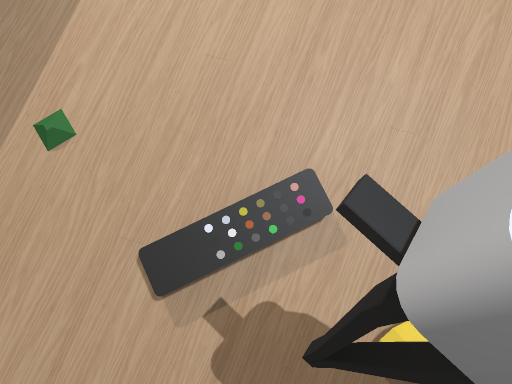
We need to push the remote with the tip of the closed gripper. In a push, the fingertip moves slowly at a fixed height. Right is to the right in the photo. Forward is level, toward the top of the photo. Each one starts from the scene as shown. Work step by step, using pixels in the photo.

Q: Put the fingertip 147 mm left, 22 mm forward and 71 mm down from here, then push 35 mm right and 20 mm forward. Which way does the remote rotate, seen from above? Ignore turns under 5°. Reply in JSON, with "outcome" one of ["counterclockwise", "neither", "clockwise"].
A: Center of mass: (237, 231)
Path: (119, 297) to (162, 272)
Looking along the push, its line passes 1 mm left of the center of mass.
That leaves almost no lever to turn it.
Answer: {"outcome": "neither"}

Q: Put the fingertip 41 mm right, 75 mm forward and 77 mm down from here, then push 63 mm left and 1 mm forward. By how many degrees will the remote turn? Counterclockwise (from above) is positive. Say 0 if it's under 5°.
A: Center of mass: (237, 231)
Path: (344, 233) to (270, 232)
The line of the push goes through the center of mass.
The fingertip meets that side 63° from head-on, so it slides along it, and the force ends up right of the center of mass.
That turns it counterclockwise.
Answer: 13

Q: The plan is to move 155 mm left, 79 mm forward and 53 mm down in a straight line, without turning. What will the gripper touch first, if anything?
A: Path of the gripper's tip: (312, 354) to (104, 227)
Height above the table: 83 mm to 30 mm
Nothing is in the way.
Answer: Nothing

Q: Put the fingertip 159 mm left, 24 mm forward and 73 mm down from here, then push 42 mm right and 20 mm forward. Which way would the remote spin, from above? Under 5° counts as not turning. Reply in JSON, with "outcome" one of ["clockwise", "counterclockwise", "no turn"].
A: Center of mass: (237, 231)
Path: (105, 295) to (157, 270)
The line of the push goes through the center of mass.
That leaves almost no lever to turn it.
Answer: {"outcome": "no turn"}
